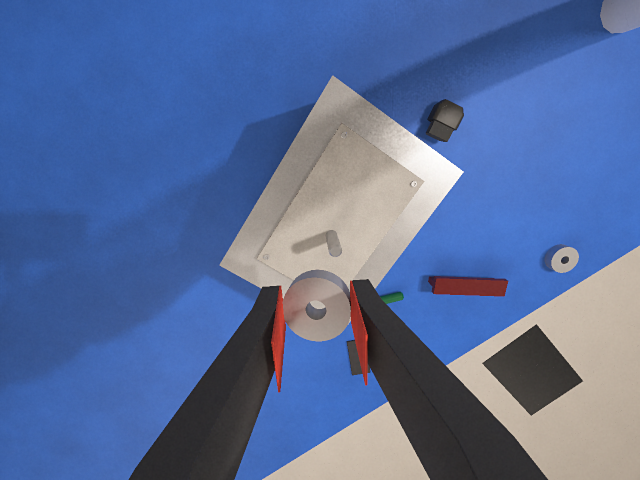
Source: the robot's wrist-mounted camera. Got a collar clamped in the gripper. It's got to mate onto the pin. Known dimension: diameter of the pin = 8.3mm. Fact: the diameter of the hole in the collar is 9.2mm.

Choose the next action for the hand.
Swing the collar's tail end 9° right and 5° to the far side, pivoting on its leading end. Move the collar 12.7 mm right and 7.2 mm to the near side. Then slide it straight on.
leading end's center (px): (319, 300)
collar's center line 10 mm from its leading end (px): (316, 309)
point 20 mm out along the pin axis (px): (338, 263)
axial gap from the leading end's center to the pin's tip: 44.0 mm
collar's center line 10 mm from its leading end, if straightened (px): (319, 310)
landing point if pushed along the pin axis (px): (316, 265)
